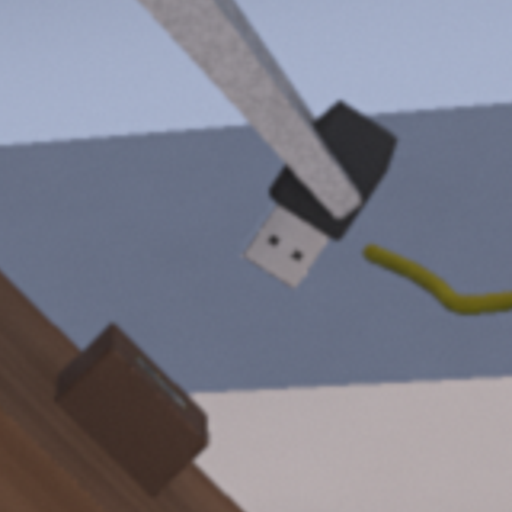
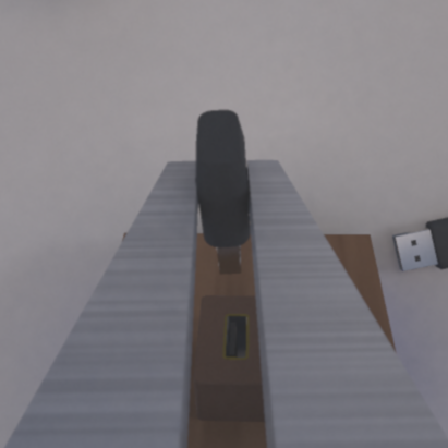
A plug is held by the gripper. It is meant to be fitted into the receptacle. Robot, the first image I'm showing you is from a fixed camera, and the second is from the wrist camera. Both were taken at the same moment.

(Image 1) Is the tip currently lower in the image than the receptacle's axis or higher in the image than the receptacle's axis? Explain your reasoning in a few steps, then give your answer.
Tip at [267, 270], receptacle at [161, 381]
Gap along the axis ≈ 29.1 mm
Pushed straight in, it lands at [156, 376]
Its miss has a component of 6.8 px up in the image
Scale that way ≈ 5.38 px/mm
Offset = 6.8 / 5.38 = 1.3 mm
So: higher
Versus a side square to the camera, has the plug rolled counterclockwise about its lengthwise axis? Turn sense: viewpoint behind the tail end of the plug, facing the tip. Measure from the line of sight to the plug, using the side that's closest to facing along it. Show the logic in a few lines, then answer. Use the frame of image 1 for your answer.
Across its tip, its midline runs from [240, 253] to [293, 286]
Square to the camera, that would run from [240, 251] to [293, 288]
So it's rolled about 13° counterclockwise
So: yes
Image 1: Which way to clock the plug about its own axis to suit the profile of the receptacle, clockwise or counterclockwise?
clockwise
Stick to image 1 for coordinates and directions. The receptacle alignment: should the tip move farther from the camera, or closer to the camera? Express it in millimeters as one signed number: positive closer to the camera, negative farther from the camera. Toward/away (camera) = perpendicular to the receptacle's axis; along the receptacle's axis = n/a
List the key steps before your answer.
Image 1: tip at [267, 270], receptacle at [161, 381]
Image 2: tip at [229, 250], receptacle at [236, 335]
Let g be the gap along the axis, d the offset away from image 1's camera, and s the offset downward in image 1
s ≈ -1.3 mm
In image 1 it looks 28.7 mm out along the axis: 0.98 g + 0.2 d = 28.7
In image 2 it looks -0.8 mm across the axis (right is positive): -0.96 d + 0.26 s = -0.8
Solving: g = 29.2 mm, d = 0.5 mm
So: +0.5
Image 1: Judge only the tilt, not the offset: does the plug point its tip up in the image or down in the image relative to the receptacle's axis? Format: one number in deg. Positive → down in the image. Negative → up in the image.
+12
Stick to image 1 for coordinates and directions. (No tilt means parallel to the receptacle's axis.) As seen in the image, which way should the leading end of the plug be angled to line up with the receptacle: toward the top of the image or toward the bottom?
top
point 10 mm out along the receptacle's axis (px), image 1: [198, 345]
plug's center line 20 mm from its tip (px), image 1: [326, 181]
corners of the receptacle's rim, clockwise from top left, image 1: [138, 355], [183, 400], [184, 408], [137, 362]
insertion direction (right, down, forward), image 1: [-0.71, 0.70, 0.11]
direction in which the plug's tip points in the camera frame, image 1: [-0.55, 0.83, 0.10]
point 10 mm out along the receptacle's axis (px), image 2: [235, 307]
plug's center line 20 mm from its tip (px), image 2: [223, 188]
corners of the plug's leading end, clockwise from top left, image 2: [218, 228], [239, 226], [241, 274], [219, 275]
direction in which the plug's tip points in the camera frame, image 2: [0.06, 0.68, 0.73]
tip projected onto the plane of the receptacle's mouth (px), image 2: [233, 339]
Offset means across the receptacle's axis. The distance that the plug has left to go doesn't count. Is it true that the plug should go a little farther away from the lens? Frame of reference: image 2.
Yes
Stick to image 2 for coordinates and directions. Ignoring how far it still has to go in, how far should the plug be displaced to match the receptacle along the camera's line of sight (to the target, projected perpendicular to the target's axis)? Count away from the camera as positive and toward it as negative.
+1.1 mm
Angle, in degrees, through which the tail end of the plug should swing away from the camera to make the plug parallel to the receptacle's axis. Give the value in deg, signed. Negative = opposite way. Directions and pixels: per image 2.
+12
